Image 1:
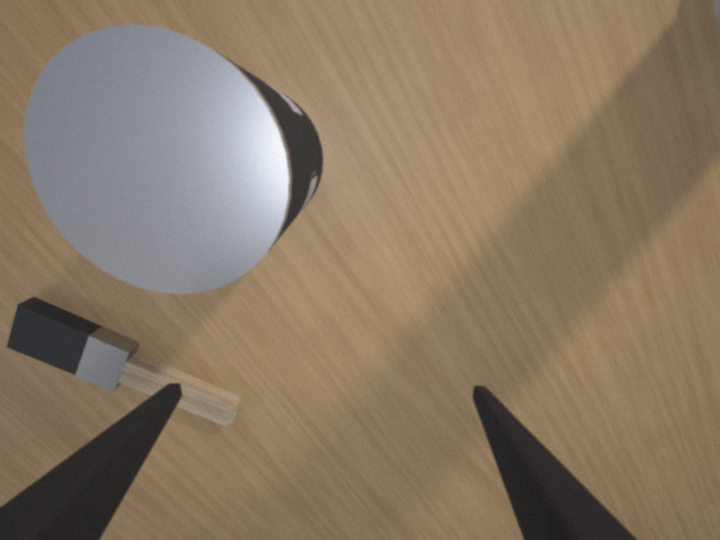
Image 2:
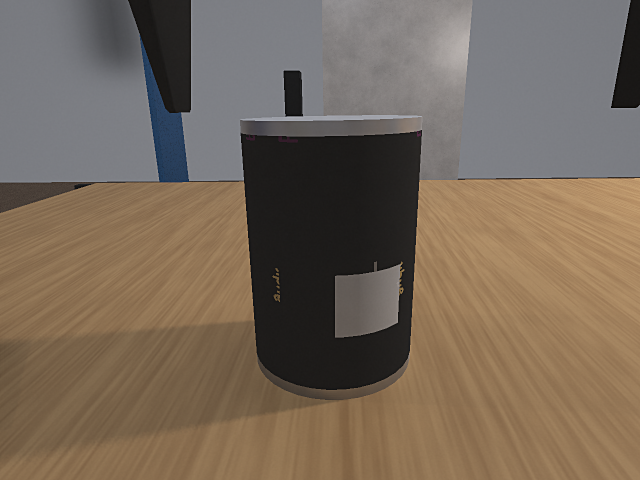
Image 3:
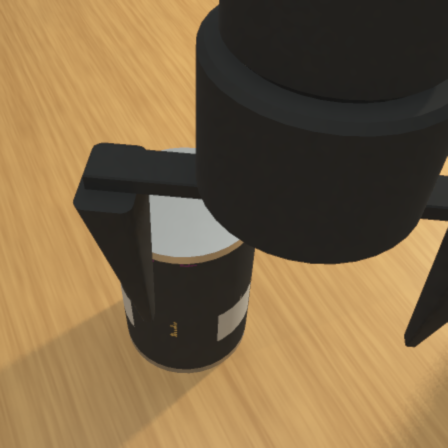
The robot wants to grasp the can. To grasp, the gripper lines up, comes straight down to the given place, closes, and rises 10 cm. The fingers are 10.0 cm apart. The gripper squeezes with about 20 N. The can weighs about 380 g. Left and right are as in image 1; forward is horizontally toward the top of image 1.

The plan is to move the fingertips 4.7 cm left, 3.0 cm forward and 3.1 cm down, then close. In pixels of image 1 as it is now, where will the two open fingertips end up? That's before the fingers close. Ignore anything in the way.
(85, 275) and (338, 277)

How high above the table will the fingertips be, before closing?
8.2 cm

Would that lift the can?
No.

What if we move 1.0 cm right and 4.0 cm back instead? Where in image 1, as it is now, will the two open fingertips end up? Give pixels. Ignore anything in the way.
(224, 477) and (487, 479)

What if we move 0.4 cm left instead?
(168, 389) and (460, 391)

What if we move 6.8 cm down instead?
(241, 305) and (434, 307)

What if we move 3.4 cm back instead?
(196, 465) and (463, 467)
